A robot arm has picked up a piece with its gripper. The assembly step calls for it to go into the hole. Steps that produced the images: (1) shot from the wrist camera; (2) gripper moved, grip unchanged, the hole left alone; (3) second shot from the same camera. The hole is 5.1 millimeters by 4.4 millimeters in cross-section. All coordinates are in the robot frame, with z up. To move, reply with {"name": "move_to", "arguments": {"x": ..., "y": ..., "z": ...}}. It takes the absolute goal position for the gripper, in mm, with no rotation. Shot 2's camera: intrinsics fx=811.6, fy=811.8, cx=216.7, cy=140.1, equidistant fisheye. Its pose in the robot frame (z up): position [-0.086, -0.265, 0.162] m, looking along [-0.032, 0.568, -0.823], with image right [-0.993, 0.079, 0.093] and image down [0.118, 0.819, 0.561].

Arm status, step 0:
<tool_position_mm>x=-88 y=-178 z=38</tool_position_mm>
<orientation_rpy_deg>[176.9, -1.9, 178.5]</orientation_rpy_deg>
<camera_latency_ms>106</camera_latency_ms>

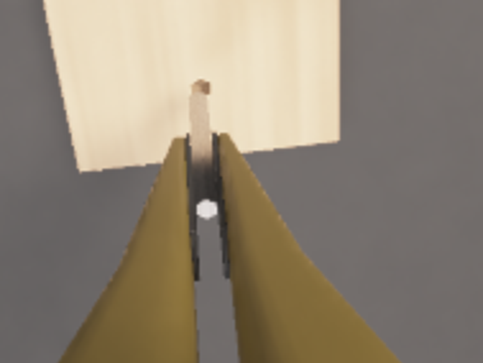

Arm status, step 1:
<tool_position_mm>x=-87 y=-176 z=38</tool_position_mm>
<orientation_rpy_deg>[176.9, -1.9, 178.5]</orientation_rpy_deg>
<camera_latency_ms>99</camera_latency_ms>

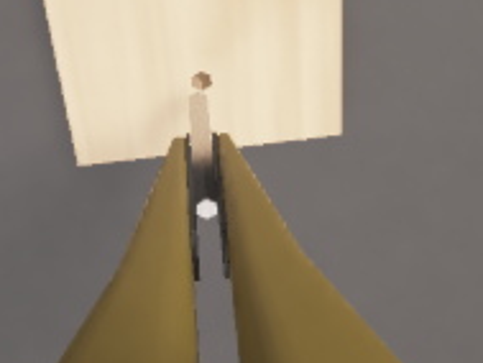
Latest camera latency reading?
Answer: 99 ms
